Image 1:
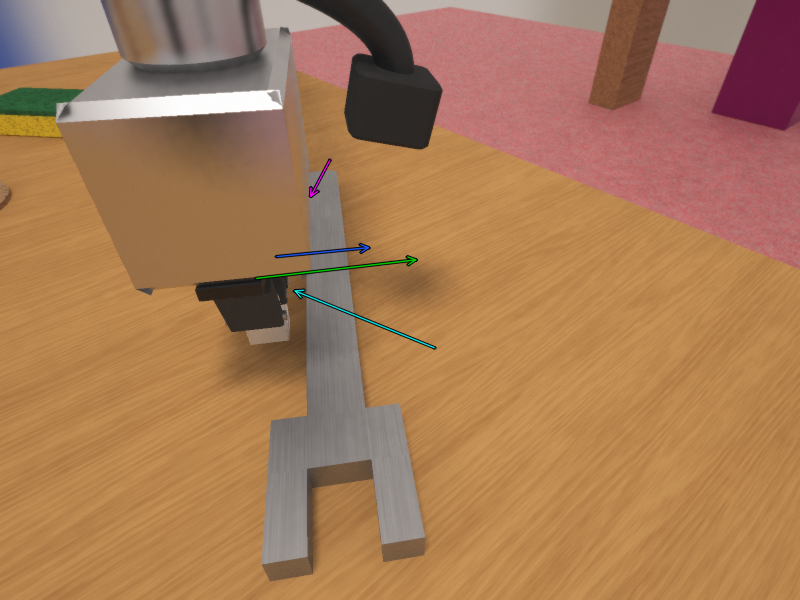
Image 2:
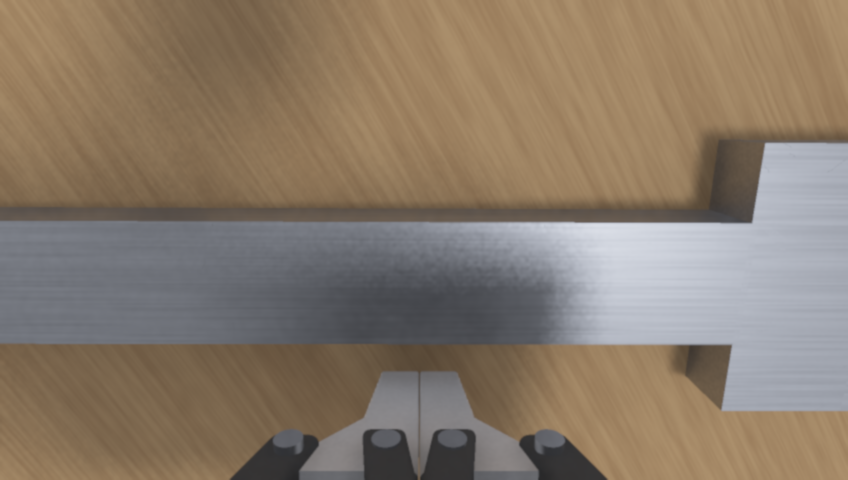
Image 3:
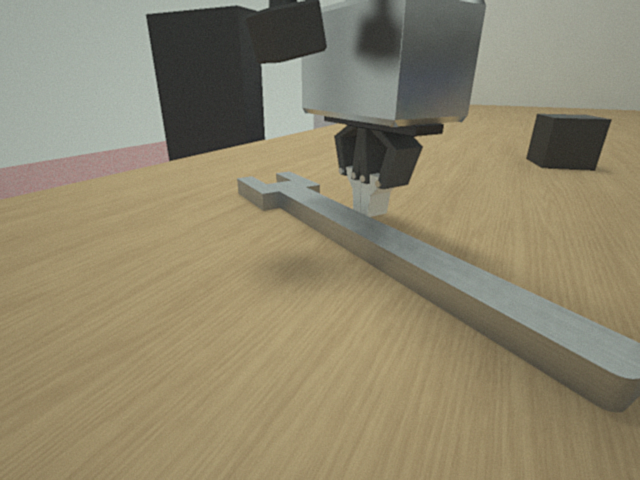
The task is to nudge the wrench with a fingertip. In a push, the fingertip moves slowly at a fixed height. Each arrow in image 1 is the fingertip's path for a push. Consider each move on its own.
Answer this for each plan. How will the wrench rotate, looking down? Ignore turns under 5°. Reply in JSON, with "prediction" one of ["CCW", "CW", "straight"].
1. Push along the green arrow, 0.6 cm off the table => {"prediction": "CW"}
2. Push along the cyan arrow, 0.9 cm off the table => {"prediction": "straight"}
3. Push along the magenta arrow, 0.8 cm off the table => {"prediction": "straight"}
